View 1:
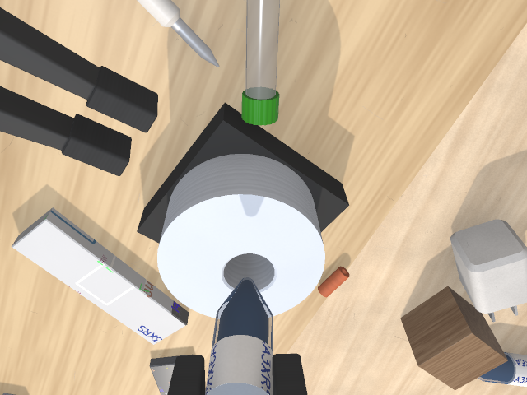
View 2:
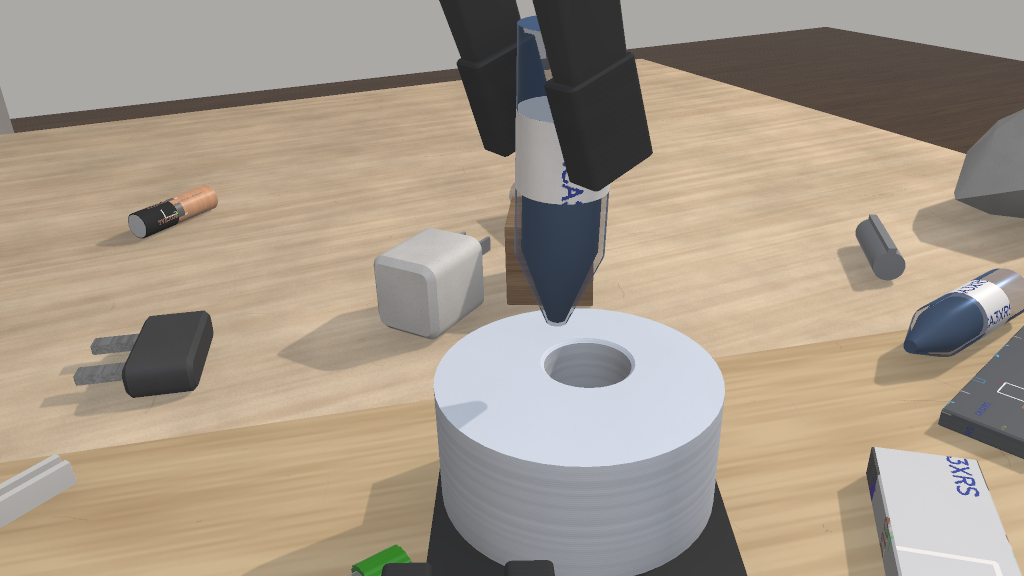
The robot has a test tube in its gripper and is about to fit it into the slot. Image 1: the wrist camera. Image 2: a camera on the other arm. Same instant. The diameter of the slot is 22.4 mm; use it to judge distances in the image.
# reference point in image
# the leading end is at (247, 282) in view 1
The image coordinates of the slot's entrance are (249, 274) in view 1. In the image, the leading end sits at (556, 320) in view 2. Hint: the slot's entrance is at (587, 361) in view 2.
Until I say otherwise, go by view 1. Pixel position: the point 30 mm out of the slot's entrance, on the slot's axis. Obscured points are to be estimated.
(249, 329)
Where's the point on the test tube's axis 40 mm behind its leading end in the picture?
(240, 370)
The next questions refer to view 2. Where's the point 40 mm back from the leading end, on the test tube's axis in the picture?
(563, 161)
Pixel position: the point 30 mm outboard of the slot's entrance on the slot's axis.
(589, 254)
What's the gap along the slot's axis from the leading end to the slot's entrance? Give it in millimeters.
16.0 mm
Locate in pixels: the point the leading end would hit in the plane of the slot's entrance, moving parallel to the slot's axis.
(556, 377)
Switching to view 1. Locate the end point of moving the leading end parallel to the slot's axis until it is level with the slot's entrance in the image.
(246, 255)
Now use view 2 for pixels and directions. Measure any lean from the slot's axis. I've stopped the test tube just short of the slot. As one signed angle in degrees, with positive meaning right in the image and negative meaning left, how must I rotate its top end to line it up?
-2°
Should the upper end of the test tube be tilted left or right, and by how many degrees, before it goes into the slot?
Left, 2 degrees
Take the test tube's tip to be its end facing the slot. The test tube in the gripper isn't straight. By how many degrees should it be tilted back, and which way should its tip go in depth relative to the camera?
2°, tip toward the camera
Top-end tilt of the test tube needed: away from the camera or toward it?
The top end needs tilting 2° away from the camera.
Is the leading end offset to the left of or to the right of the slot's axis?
Left
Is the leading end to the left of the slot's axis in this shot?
Yes
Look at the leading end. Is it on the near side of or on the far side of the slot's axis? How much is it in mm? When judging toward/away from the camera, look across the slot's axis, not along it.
Near side, 7.8 mm
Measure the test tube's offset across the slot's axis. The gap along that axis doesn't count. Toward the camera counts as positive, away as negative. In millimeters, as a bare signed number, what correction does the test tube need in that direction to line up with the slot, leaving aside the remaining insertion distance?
-7.8
